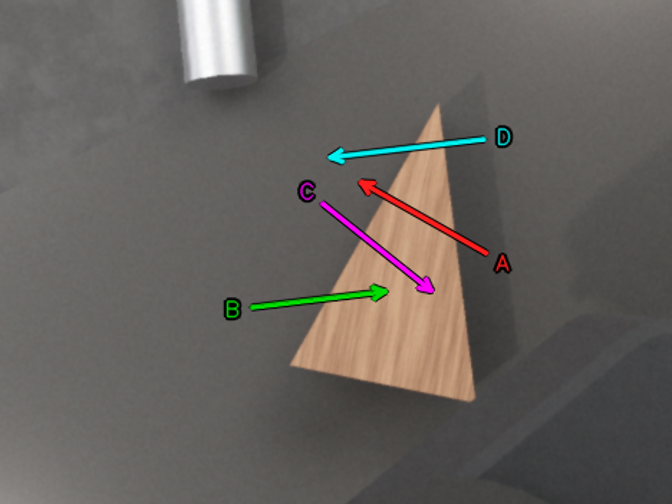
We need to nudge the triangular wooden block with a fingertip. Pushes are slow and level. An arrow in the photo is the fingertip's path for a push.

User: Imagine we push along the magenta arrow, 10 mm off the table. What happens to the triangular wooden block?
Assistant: It slides, and turns clockwise by about 30° (seen from above).
